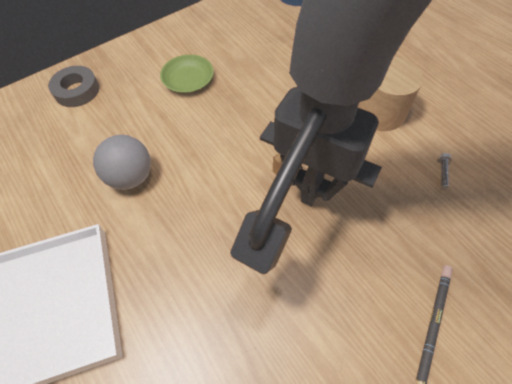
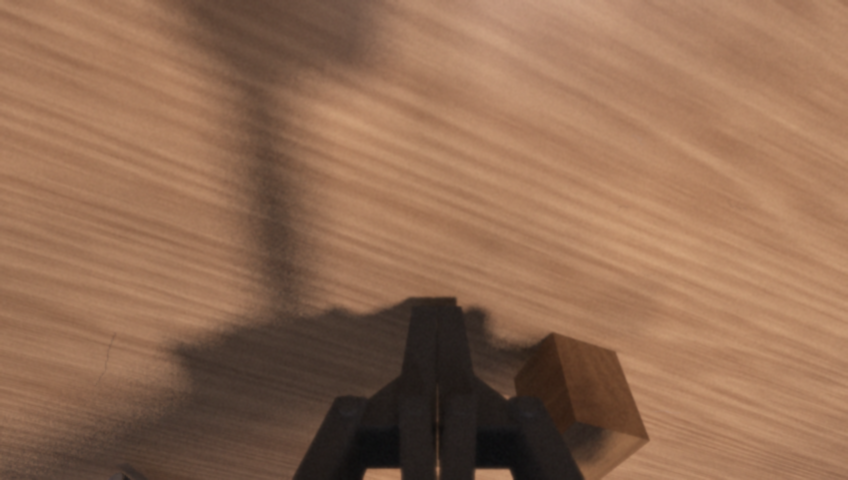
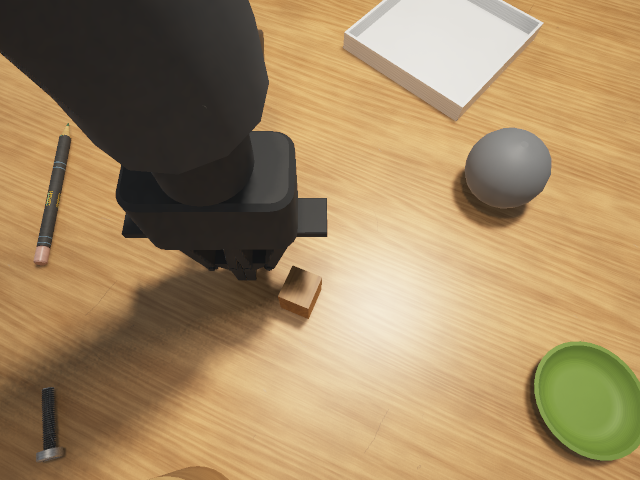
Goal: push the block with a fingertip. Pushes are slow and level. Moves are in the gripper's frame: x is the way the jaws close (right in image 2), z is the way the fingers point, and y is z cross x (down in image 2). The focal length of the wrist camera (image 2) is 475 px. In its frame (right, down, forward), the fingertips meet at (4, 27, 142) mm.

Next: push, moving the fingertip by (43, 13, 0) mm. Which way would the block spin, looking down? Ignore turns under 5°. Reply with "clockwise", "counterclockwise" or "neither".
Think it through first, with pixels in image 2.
The push goes from (437, 328) to (574, 357).
In image 2, it goes mostly right.
The center of mass is at (573, 405). Projected to the push's height, it's at (566, 377).
The push's line passes above the center of mass.
Pushing right, above the center of mass, turns it clockwise.
Answer: clockwise

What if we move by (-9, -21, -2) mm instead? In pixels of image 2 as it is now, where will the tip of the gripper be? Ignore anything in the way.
(403, 280)

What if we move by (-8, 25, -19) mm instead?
(411, 434)
